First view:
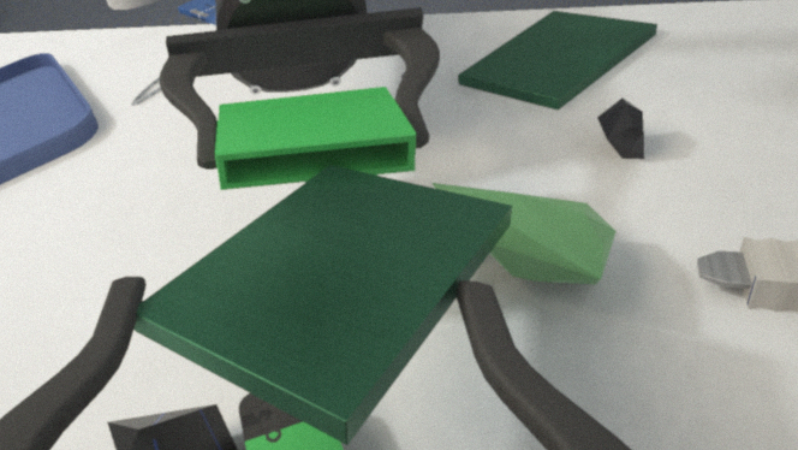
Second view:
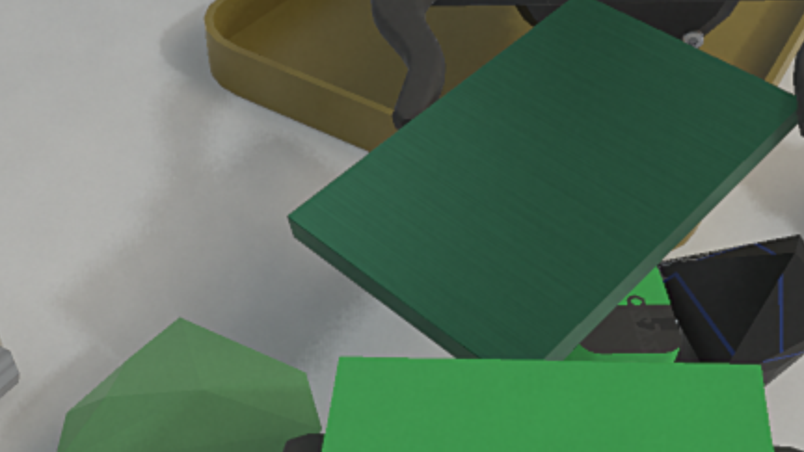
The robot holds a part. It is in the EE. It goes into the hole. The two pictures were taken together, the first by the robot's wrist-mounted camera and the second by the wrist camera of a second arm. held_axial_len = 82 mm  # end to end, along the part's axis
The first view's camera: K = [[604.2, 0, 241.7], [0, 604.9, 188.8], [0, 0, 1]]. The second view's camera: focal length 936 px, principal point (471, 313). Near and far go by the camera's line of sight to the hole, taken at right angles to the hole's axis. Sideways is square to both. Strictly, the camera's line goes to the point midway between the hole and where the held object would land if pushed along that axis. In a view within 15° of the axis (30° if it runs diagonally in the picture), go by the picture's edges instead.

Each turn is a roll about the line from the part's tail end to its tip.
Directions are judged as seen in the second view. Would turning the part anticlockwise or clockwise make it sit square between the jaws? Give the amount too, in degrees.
Anticlockwise, 4.5°
